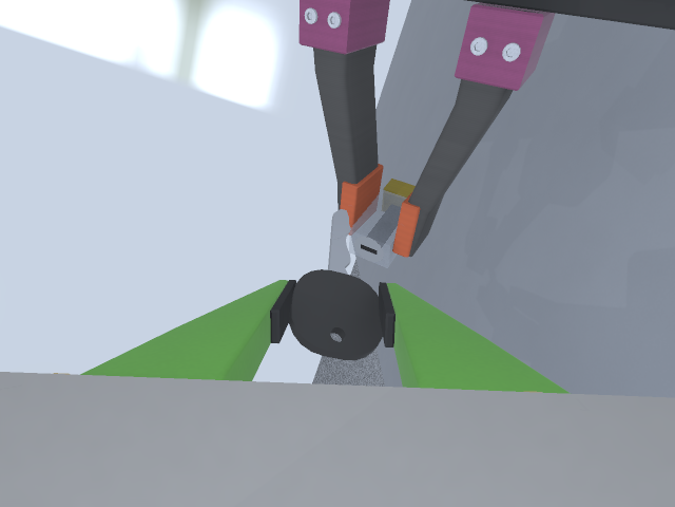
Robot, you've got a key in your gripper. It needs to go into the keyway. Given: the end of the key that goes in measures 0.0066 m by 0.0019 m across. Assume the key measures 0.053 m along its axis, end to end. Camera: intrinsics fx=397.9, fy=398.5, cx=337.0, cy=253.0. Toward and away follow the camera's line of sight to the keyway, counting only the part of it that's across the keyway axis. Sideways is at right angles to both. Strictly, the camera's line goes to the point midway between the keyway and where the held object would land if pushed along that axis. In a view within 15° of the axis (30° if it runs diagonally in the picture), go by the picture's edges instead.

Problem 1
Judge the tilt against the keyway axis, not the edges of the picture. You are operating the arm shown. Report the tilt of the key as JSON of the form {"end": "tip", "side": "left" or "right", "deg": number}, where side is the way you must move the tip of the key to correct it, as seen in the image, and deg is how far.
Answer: {"end": "tip", "side": "right", "deg": 25}
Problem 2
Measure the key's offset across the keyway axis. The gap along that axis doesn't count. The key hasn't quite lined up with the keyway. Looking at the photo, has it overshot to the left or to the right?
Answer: It has overshot to the left.
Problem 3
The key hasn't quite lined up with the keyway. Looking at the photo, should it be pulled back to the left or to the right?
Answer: It should be pulled back to the right.
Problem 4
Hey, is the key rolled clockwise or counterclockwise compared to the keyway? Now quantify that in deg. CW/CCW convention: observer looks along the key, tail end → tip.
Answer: clockwise, 18°
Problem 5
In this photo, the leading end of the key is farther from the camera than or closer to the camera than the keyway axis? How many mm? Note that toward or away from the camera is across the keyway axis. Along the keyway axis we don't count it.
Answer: closer, 18.9 mm
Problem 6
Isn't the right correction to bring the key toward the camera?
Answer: No
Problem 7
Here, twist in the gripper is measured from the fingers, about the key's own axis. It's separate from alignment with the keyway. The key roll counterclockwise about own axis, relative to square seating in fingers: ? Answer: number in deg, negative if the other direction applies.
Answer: -18
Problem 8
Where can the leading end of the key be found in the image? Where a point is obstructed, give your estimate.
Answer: (342, 211)
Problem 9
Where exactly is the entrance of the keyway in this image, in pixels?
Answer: (368, 249)
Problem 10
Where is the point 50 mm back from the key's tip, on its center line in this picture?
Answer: (335, 343)
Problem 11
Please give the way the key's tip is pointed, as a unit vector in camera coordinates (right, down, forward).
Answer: [0.05, -0.73, 0.68]
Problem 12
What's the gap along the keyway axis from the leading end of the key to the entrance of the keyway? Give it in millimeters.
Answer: 9.7 mm
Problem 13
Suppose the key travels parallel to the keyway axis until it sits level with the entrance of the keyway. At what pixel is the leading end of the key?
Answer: (356, 195)
